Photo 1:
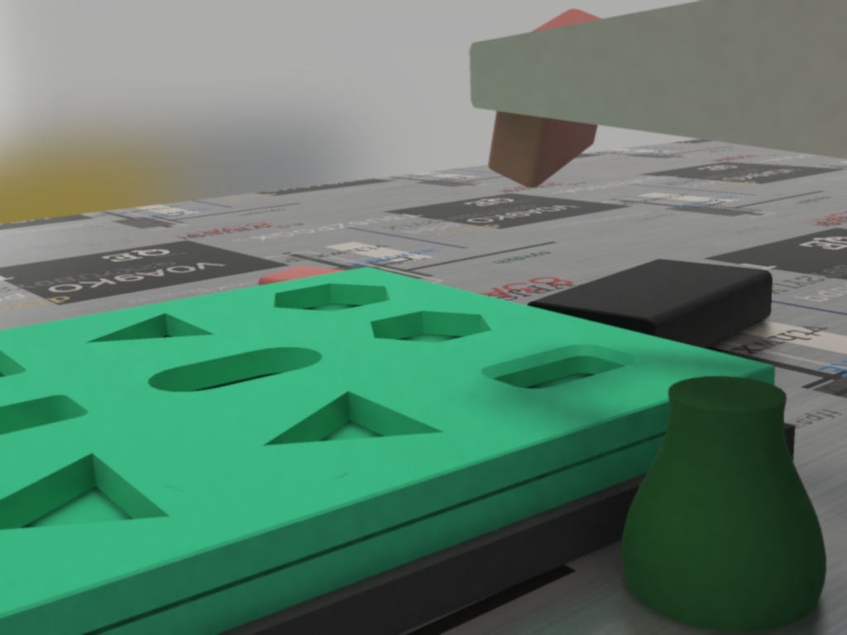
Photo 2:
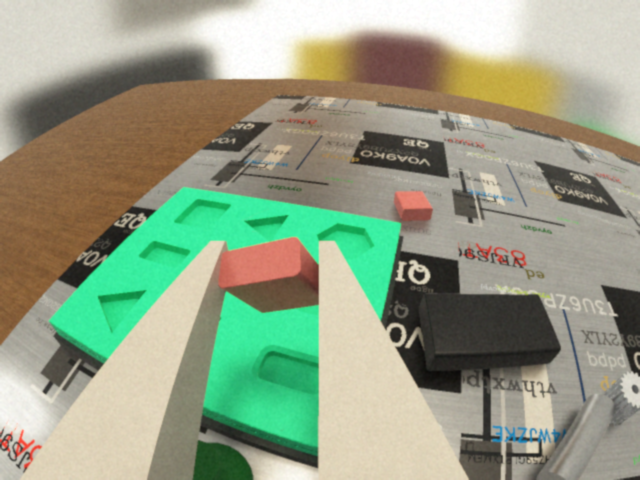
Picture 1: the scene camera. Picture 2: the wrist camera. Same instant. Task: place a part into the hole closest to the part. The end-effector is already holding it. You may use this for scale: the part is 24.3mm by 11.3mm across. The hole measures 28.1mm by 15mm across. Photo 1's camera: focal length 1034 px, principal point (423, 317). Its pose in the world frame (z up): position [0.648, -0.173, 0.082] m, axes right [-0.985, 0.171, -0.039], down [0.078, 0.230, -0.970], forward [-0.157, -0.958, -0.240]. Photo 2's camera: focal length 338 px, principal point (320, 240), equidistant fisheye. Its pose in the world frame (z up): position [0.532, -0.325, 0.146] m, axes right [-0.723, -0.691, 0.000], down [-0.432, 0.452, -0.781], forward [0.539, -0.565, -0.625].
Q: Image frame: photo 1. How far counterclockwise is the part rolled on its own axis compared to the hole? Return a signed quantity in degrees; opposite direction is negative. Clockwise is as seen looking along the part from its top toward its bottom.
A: +17.3

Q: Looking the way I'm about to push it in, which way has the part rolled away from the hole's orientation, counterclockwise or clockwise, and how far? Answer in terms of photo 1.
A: Counterclockwise, 17.3°.

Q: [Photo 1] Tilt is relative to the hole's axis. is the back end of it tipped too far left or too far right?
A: right

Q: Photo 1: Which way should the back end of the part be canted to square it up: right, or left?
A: It should be canted left.

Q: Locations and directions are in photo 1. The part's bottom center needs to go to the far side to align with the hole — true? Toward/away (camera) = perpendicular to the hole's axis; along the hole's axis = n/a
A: No

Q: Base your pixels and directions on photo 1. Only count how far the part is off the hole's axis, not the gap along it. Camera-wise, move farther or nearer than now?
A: Nearer

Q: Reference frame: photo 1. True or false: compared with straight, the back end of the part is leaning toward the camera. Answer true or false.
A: true

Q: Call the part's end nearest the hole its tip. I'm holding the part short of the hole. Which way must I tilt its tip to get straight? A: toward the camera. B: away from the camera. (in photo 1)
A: A
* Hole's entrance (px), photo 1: (560, 364)
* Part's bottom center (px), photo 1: (542, 153)
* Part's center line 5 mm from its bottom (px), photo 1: (546, 132)
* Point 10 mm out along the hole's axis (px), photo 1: (560, 317)
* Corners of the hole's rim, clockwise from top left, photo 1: (483, 371), (583, 344), (636, 359), (533, 387)
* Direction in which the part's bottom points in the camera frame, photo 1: [-0.09, 0.74, 0.66]
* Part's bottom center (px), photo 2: (291, 292)
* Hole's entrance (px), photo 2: (291, 369)
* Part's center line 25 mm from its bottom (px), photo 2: (257, 262)
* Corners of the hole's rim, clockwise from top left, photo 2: (267, 346), (329, 363), (318, 394), (253, 374)
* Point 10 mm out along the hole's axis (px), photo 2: (289, 357)
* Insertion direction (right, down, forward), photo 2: [0.00, 0.78, 0.63]
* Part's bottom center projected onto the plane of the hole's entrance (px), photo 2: (298, 359)
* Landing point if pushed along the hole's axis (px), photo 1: (544, 358)

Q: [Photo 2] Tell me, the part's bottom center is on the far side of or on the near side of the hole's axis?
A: Far side
